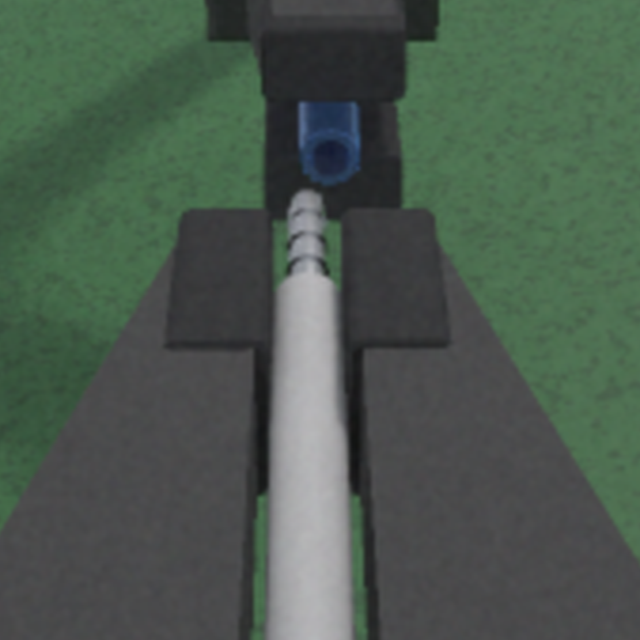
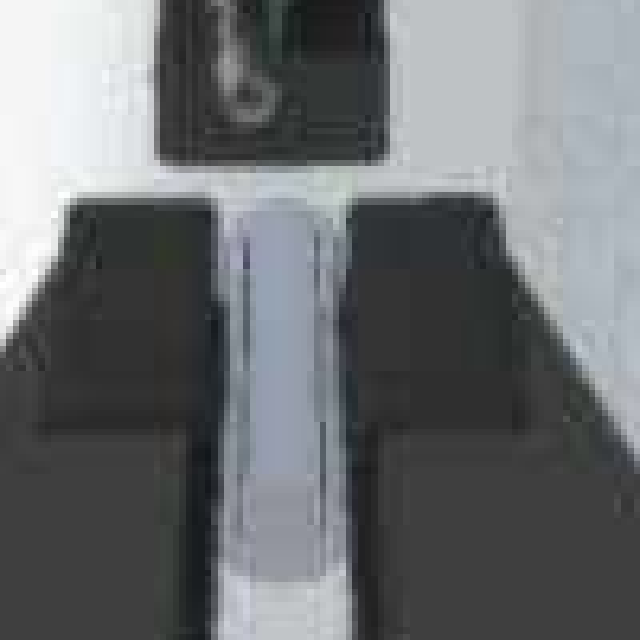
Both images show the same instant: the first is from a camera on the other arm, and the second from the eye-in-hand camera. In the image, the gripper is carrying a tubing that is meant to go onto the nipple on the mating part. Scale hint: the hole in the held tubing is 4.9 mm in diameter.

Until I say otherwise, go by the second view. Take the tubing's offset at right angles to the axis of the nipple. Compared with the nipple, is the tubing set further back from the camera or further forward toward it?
Further back
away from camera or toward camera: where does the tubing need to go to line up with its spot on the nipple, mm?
toward camera, 2.7 mm
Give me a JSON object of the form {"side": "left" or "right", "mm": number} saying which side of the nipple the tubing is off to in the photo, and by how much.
{"side": "right", "mm": 2.3}
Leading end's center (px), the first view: (329, 158)
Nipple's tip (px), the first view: (307, 204)
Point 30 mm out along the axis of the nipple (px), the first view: (306, 92)
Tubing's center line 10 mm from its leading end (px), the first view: (328, 122)
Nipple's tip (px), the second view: (249, 98)
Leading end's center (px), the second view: (282, 246)
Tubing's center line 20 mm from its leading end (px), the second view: (282, 417)
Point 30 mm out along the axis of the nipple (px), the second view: (245, 325)
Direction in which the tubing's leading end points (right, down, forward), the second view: [0.00, -0.56, 0.83]
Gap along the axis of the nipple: 0.0157 m
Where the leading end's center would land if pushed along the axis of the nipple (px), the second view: (281, 134)
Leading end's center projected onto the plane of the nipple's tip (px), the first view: (331, 222)
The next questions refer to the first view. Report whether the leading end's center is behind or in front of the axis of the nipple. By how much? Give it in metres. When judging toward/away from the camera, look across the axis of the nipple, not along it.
0.0023 m behind
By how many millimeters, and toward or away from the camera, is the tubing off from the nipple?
2.3 mm away from the camera.
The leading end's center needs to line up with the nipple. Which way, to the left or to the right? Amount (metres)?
0.0027 m left
